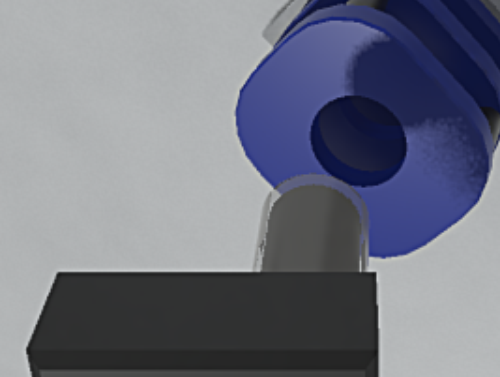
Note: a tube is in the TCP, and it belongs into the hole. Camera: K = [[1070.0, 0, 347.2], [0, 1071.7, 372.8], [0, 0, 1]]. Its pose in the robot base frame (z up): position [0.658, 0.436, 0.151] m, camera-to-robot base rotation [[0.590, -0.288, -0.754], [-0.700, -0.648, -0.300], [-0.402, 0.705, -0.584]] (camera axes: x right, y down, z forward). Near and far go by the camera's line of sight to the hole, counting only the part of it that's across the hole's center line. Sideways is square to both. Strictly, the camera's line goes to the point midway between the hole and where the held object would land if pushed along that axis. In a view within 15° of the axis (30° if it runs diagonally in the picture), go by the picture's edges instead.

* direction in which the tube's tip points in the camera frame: [0.03, -0.68, 0.74]
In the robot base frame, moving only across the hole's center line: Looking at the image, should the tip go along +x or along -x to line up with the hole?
-x
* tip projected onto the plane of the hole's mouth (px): (366, 120)
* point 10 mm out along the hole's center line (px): (340, 175)
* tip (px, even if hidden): (315, 216)
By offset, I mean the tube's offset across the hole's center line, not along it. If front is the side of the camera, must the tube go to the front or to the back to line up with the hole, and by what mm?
To the back, 3.8 mm.
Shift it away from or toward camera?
Away
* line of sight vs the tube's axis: 34.3°
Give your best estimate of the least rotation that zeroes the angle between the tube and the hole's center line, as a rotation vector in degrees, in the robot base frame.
[-11, -7, 3]
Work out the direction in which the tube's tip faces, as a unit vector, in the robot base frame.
[-0.34, 0.20, -0.92]
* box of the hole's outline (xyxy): [310, 95, 406, 187]
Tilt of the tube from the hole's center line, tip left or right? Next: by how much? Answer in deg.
12.8° left
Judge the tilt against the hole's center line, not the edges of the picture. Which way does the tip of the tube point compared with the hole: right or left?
Left
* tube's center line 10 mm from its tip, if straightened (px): (292, 259)
